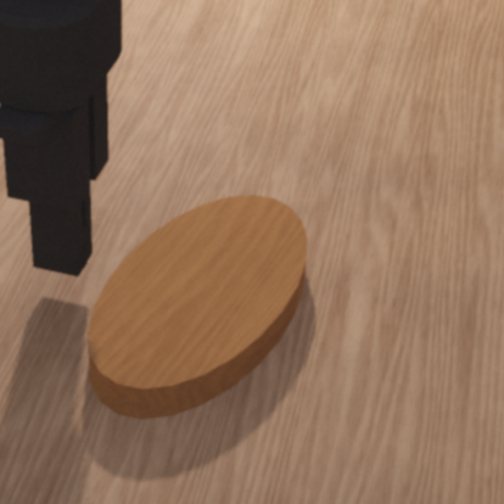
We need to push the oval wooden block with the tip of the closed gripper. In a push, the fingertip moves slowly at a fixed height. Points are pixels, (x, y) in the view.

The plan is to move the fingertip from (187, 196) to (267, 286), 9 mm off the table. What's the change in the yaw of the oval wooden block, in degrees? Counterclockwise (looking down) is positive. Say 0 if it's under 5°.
-36
